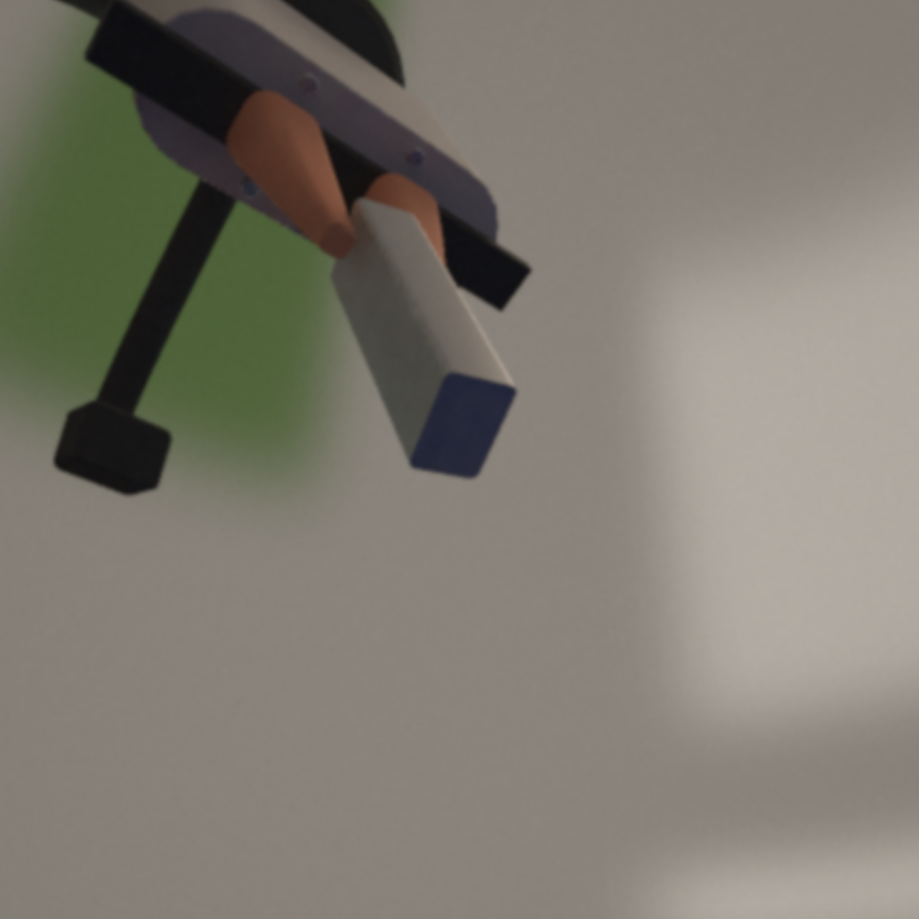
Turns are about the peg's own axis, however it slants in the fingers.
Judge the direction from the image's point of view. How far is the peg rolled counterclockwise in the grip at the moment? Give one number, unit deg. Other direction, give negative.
+14
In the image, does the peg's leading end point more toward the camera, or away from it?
toward
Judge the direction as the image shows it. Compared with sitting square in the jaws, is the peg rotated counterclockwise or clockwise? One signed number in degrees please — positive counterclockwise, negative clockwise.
+14
